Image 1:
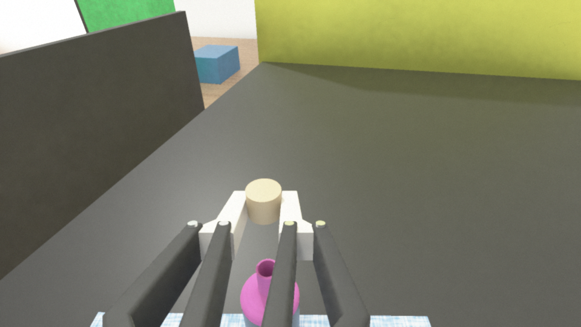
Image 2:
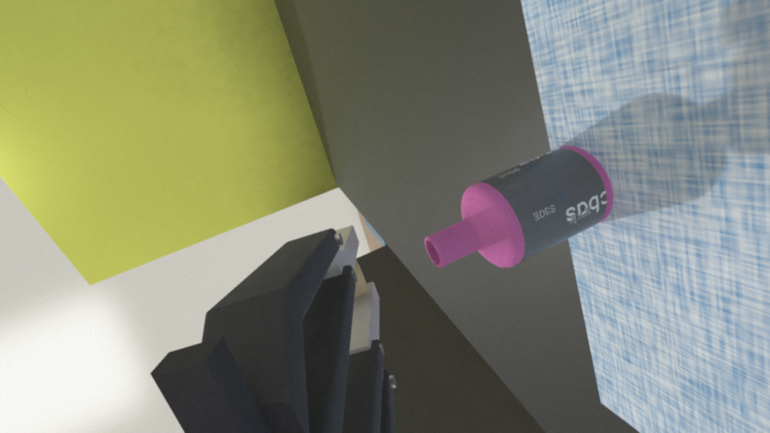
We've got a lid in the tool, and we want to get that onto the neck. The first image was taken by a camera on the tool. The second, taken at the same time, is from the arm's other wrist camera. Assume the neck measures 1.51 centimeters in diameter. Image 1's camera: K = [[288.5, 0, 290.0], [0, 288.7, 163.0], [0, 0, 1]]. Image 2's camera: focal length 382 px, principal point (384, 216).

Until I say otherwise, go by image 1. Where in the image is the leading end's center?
(264, 212)
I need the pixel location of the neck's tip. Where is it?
(267, 268)
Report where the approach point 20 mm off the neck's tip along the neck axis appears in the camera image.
(265, 248)
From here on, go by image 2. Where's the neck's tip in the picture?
(432, 252)
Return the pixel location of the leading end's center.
(358, 271)
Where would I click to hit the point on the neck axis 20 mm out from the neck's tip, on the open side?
(393, 271)
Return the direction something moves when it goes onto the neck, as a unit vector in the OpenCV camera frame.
[0.90, -0.38, 0.23]
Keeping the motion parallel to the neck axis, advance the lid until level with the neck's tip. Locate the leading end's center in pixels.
(417, 244)
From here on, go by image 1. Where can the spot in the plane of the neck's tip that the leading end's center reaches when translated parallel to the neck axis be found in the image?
(267, 245)
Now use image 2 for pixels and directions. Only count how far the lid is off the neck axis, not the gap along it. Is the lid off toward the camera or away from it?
away
